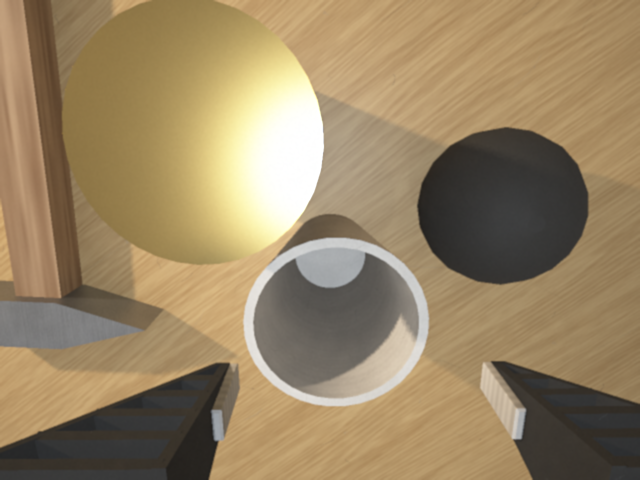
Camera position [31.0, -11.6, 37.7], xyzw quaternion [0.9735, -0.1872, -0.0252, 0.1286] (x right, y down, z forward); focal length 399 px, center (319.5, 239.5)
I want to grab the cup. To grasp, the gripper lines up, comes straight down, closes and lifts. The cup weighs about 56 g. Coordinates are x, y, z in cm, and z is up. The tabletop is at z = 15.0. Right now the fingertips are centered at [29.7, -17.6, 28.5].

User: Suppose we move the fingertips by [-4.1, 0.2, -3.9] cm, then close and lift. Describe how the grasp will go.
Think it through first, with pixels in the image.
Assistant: Open fingertips: [156, 346] and [329, 345]
Their height above the table: 9.6 cm
Way in: clear.
Between the pads: nothing. They close 0.3 cm short of it.
Answer: The fingers miss it, and close on air.

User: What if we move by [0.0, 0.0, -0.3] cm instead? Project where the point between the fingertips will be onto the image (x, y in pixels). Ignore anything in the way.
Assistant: [358, 367]
